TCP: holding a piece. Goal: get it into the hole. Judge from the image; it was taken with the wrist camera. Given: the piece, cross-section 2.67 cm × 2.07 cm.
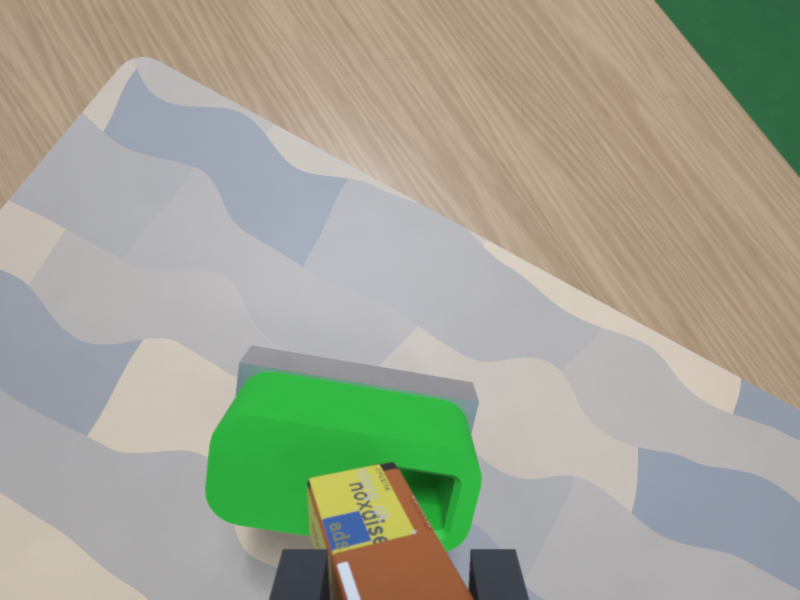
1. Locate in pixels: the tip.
[353, 499]
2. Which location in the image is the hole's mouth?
[409, 502]
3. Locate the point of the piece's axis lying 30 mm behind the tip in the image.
[384, 574]
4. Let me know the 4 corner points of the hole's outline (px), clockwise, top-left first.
[373, 468], [456, 481], [443, 535], [363, 523]
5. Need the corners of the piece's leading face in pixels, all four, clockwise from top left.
[306, 478], [396, 461], [395, 517], [309, 537]
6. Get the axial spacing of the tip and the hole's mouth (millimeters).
16.2 mm
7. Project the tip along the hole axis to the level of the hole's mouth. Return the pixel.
[356, 468]
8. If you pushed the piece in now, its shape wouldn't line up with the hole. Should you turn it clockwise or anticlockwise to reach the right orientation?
Turn it clockwise.
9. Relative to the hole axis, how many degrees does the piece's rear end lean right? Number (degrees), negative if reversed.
19
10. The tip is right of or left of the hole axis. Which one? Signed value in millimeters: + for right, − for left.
-17.6
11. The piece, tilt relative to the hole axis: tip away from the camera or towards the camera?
Towards
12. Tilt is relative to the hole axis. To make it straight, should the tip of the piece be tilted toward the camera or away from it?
The tip should be tilted 2° away from the camera.
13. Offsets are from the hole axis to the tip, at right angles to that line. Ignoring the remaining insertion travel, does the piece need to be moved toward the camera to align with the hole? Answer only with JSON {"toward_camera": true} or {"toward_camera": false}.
{"toward_camera": false}
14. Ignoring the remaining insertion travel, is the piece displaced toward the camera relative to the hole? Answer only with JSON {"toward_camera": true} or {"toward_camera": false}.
{"toward_camera": true}
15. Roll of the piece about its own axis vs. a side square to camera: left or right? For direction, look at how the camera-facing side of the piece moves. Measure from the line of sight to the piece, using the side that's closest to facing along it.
Right
